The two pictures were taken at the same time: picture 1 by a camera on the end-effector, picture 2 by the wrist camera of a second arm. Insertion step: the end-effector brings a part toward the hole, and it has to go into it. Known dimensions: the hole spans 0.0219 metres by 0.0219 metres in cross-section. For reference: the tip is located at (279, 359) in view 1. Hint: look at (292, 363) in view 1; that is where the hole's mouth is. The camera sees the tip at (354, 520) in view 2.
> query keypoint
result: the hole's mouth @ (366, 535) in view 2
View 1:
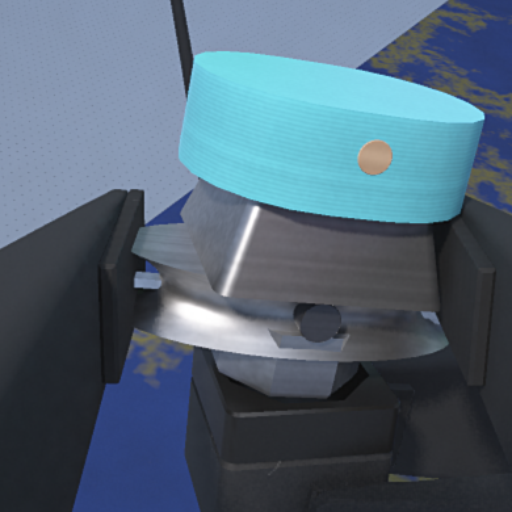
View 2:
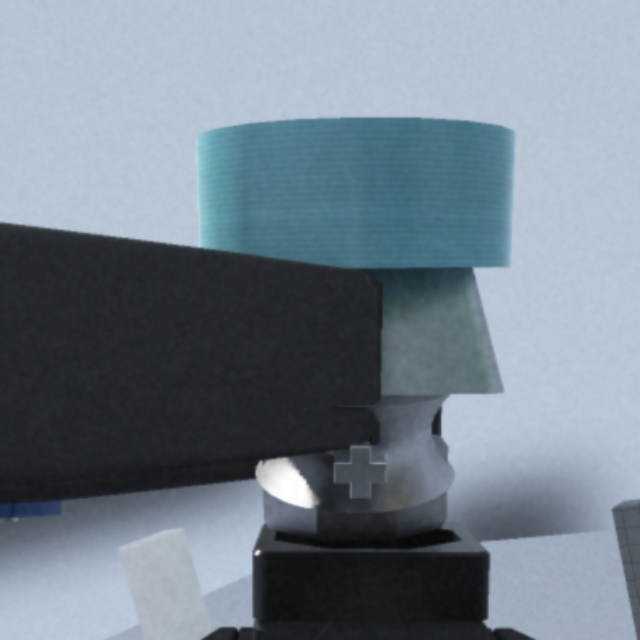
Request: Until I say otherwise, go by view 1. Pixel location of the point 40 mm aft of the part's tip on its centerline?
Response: (334, 104)
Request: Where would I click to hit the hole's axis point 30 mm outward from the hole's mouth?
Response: (315, 177)
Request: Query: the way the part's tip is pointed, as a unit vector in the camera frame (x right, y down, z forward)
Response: [-0.19, 0.95, 0.24]
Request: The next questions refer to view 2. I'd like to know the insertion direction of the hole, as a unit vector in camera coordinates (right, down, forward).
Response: [0.00, 0.98, 0.19]
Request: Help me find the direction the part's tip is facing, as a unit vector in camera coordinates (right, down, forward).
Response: [0.01, 0.96, 0.28]
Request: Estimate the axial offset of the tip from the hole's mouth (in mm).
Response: 1.4 mm
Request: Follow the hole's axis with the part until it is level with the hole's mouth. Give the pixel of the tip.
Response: (354, 531)
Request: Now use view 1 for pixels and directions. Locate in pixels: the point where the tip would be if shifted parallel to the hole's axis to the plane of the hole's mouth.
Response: (278, 368)
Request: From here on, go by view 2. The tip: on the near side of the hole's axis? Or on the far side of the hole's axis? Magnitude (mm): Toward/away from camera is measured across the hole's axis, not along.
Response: far side, 2.6 mm
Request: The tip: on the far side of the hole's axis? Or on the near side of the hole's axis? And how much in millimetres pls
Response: far side, 2.6 mm
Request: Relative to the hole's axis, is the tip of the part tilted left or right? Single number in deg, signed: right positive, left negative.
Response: 0
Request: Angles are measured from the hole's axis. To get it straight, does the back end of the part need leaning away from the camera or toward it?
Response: Away from the camera
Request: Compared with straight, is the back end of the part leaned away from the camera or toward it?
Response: Toward the camera
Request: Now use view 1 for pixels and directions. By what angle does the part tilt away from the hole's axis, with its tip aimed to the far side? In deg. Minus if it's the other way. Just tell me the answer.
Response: -1
